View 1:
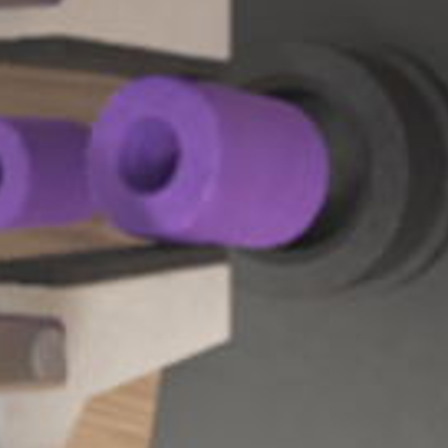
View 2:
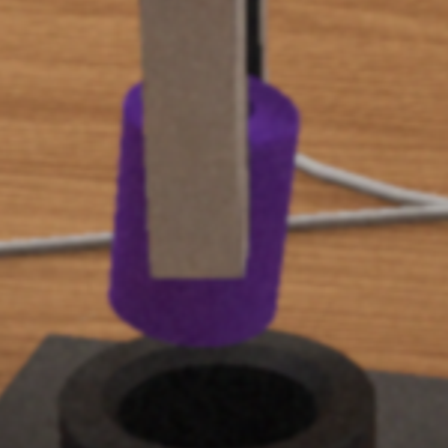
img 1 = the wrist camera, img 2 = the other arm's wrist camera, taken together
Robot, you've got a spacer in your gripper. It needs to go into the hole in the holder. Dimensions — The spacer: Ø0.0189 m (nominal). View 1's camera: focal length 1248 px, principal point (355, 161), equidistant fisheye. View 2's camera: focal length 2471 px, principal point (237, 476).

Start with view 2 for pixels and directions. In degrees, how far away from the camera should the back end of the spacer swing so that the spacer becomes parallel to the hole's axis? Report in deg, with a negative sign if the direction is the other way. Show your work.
If it were straight, the spacer would be seen about 64° from end-on
It's seen about 59° from end-on
Its back end leans 64 - 59 = 5° nearer to the camera, so its leading end points further from the camera
Final answer: +5

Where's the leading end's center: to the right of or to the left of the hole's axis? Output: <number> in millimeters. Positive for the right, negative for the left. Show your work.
Leading end at (192, 300), hole at (217, 394)
Gap along the axis ≈ 11.5 mm
Pushed straight in, it lands at (195, 392)
Its miss has a component of 21.9 px to the left
Scale that way ≈ 8.85 px/mm
Offset = 21.9 / 8.85 = 2.5 mm
Final answer: -2.5
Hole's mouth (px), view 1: (282, 169)
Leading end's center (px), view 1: (263, 173)
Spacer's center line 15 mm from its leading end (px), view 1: (195, 163)
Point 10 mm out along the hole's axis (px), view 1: (250, 169)
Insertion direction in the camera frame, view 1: [0.36, 0.00, 0.93]
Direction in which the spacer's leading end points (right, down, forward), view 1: [0.47, 0.09, 0.88]
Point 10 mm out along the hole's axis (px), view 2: (215, 315)
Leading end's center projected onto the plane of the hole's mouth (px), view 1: (299, 172)
